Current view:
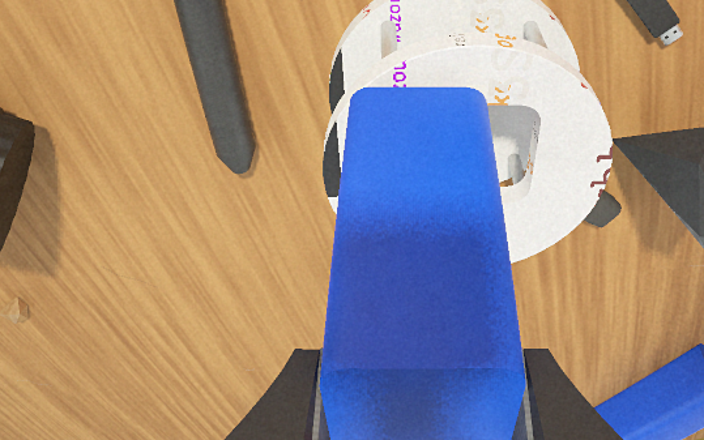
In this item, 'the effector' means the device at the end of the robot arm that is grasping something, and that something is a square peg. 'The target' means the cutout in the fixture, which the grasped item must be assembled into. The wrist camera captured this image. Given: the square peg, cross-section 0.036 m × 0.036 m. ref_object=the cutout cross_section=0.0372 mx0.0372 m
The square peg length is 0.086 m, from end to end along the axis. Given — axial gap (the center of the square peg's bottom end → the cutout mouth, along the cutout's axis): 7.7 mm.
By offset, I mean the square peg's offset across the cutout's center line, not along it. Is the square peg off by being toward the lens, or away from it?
Toward the lens, 14.2 mm.

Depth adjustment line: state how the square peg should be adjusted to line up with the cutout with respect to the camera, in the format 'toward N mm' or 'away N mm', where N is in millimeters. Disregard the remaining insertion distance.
away 14.2 mm

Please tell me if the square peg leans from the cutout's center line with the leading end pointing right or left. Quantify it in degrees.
2° right

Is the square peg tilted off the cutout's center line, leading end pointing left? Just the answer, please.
no

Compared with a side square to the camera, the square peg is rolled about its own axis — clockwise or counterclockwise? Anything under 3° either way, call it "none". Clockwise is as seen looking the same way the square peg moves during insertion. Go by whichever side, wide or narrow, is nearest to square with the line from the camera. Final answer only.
none
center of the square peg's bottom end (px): [417, 142]
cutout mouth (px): [473, 157]
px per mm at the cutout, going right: 3.4
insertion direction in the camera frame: [-0.04, -0.78, 0.62]
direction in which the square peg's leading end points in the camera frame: [0.00, -0.78, 0.62]
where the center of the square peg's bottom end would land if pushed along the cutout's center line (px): [416, 125]
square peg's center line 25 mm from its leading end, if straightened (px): [423, 203]
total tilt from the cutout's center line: 3°
